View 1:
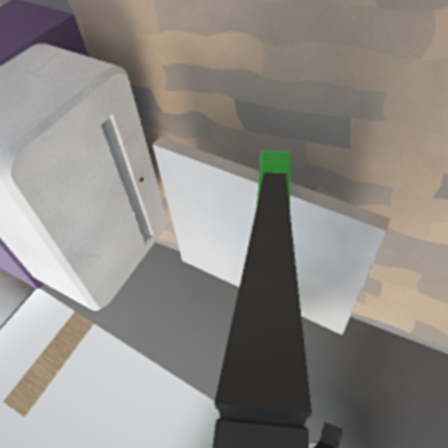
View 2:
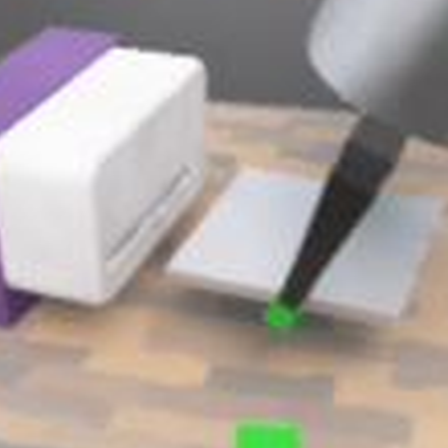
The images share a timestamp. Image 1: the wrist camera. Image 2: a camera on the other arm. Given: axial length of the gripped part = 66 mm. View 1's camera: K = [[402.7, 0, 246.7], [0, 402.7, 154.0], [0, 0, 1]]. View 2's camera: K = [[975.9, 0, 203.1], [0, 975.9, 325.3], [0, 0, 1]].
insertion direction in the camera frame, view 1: [-0.90, -0.31, 0.32]
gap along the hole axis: 17.7 mm
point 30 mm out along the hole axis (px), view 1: (204, 220)
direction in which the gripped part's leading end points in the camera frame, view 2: [-0.93, -0.21, 0.31]
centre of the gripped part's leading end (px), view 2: (207, 219)
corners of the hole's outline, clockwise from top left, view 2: (193, 158), (194, 169), (108, 269), (107, 256)
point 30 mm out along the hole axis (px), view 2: (245, 226)
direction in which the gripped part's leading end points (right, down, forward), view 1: [-0.90, -0.31, 0.31]
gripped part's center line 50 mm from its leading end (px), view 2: (368, 249)
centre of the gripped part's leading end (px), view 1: (173, 208)
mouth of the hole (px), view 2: (154, 209)
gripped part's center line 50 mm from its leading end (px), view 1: (311, 266)
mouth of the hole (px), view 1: (131, 190)
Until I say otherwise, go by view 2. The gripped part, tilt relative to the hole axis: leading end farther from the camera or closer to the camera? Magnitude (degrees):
0°
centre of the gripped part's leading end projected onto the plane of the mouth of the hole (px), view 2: (154, 209)
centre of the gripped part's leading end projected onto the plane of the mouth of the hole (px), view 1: (131, 190)
